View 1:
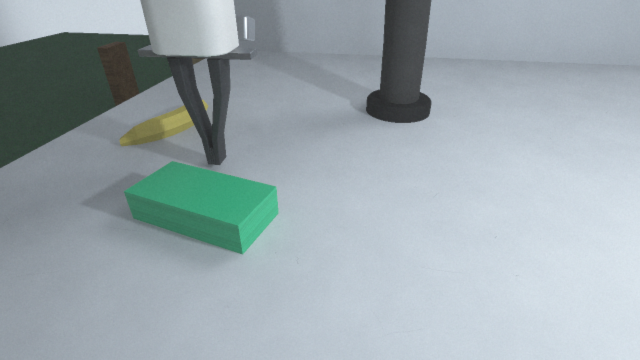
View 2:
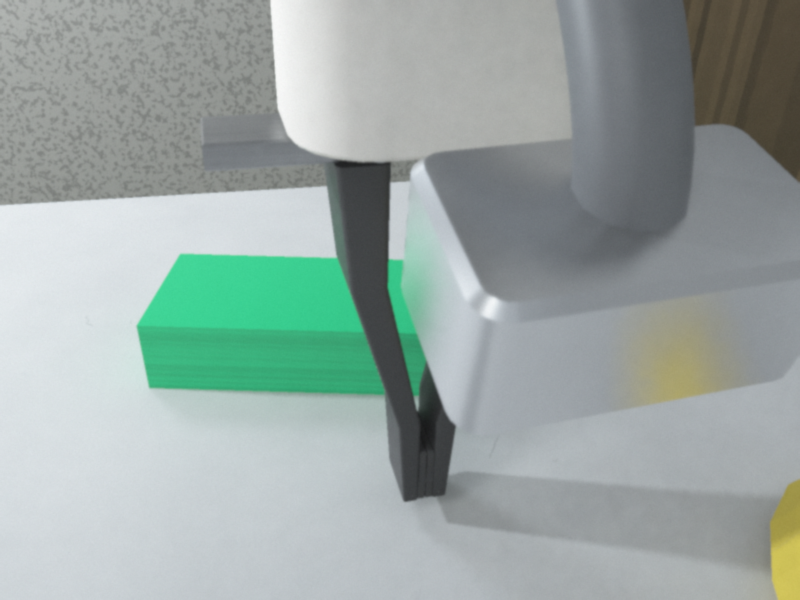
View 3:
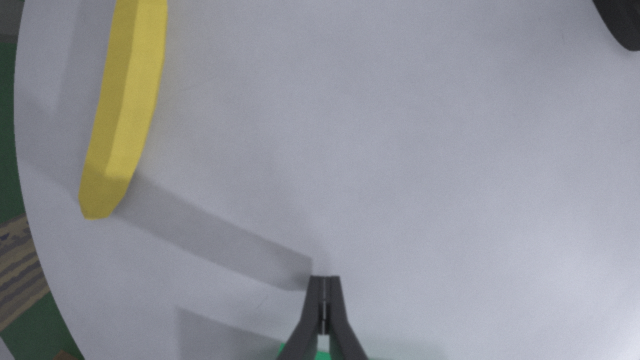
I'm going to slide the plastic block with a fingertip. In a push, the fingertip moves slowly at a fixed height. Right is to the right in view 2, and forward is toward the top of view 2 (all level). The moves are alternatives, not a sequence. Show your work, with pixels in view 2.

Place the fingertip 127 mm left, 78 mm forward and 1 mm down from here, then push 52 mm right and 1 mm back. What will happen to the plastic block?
Center of mass: (305, 320)
Path: (98, 332) to (226, 336)
The line of the push goes through the center of mass.
That leaves almost no lever to turn it.
Answer: It slides along with almost no turn.

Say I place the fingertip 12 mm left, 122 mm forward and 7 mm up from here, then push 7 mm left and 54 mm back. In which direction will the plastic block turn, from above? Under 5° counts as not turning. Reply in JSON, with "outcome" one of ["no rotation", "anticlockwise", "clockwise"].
Center of mass: (305, 320)
Path: (384, 267) to (363, 333)
Looking along the push, its line passes 24 mm left of the center of mass.
Pushing on the left turns it clockwise.
Answer: {"outcome": "clockwise"}

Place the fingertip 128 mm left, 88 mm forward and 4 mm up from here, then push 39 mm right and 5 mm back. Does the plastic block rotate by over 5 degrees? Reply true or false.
Center of mass: (305, 320)
Path: (102, 307) to (194, 316)
Looking along the push, its line passes 1 mm left of the center of mass.
That leaves almost no lever to turn it.
Answer: false

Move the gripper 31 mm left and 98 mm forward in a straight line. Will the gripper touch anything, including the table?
Path of the gripper's tip: (416, 476) to (340, 307)
Height above the table: 7 mm to 7 mm
After 39 mm, a finger hits the plastic block at (398, 332).
Answer: Yes.

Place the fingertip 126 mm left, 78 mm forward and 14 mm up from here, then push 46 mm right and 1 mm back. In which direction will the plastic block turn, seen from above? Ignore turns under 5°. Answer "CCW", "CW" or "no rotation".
Center of mass: (305, 320)
Path: (92, 300) to (209, 303)
The line of the push goes through the center of mass.
That leaves almost no lever to turn it.
Answer: no rotation
